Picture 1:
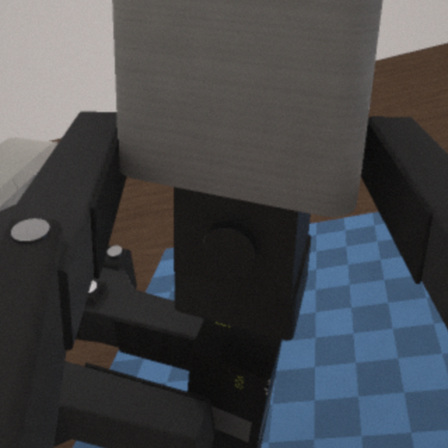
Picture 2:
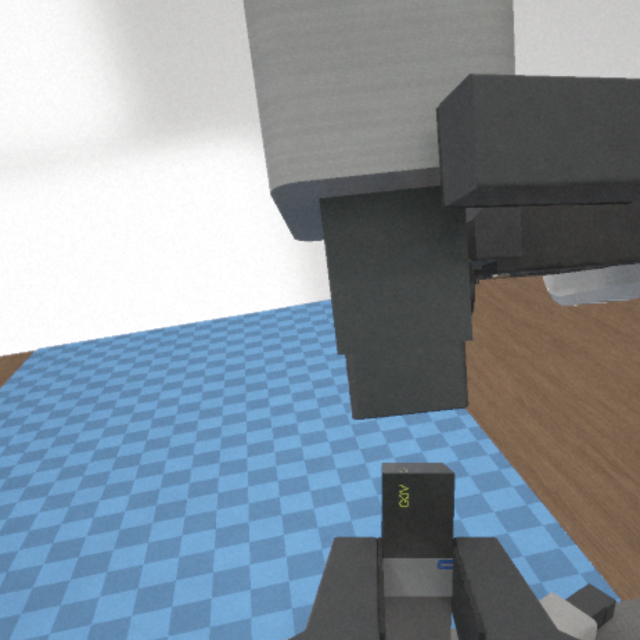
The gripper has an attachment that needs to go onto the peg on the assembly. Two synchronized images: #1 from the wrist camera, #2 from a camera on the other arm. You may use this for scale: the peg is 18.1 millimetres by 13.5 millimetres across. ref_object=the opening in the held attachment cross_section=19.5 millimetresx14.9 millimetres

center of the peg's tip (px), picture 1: (238, 339)
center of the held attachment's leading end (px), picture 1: (243, 292)
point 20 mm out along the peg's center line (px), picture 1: (247, 275)
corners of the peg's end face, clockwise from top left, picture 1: (211, 303), (284, 329), (270, 380), (190, 349)
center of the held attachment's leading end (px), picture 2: (405, 407)
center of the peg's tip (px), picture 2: (415, 467)
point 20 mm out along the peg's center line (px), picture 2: (416, 366)
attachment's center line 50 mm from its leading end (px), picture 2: (379, 117)
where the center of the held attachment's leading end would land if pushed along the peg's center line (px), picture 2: (404, 468)
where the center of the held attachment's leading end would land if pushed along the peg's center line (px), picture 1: (238, 329)
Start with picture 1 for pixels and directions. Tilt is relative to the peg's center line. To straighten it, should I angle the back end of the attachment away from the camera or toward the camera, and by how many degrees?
Toward the camera, 7 degrees
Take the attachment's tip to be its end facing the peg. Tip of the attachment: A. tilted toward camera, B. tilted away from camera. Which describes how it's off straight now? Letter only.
A
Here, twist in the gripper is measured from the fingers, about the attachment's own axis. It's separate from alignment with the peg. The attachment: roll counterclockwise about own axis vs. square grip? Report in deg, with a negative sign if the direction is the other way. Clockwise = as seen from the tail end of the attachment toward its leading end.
-18
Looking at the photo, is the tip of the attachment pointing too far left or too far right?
It's pointing too far right.
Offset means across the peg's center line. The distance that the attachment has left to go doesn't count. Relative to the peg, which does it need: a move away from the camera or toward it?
toward
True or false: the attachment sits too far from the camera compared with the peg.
True
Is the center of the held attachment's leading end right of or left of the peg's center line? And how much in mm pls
left, 0.4 mm
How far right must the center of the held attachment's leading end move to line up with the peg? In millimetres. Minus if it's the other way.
+0.4
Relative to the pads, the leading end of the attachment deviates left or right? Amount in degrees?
0°
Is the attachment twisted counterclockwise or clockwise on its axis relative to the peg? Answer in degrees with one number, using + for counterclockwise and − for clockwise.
+2
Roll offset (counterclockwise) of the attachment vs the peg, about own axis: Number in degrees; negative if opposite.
+2
